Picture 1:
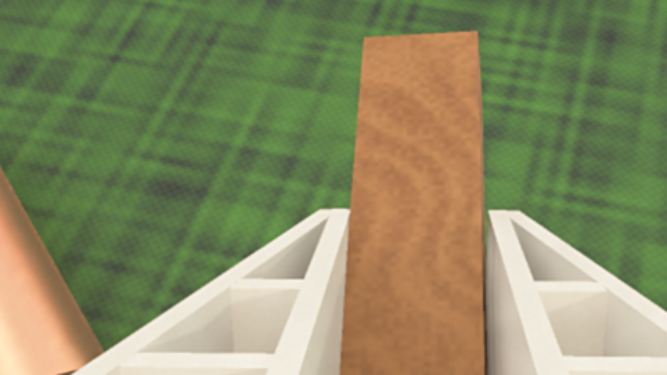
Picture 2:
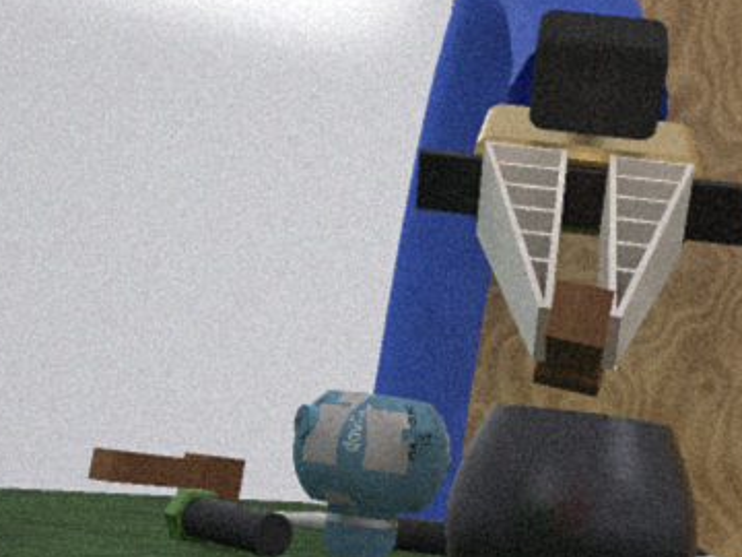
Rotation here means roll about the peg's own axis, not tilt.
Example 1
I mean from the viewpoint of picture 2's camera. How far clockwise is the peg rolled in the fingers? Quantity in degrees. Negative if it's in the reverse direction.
6
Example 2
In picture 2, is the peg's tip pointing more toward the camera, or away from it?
toward
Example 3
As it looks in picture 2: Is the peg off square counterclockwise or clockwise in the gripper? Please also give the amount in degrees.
clockwise, 6°
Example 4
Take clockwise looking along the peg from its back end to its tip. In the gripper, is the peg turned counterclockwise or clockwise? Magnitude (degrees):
counterclockwise, 6°
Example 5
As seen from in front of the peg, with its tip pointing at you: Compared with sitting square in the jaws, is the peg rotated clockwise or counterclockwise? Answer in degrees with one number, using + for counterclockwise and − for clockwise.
-6
